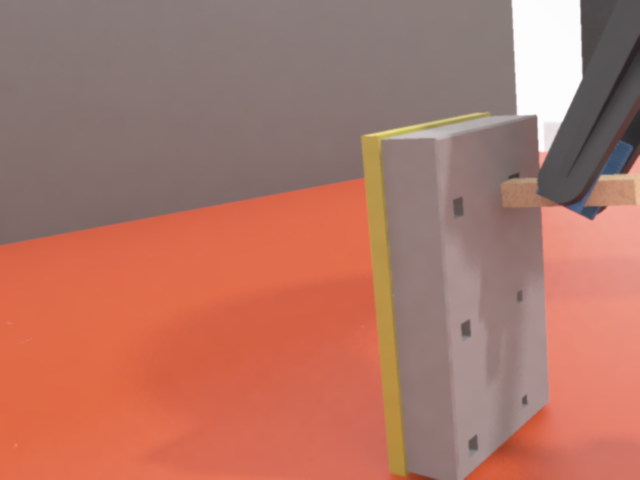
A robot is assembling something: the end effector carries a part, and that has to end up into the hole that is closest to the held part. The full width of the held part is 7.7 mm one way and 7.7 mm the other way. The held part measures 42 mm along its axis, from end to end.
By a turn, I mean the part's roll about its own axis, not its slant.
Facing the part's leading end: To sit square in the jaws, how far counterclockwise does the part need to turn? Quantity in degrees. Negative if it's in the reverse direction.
25
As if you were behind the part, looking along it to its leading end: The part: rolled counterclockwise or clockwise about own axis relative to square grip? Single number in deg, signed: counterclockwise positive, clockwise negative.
25
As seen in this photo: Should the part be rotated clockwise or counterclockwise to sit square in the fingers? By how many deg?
25 deg clockwise
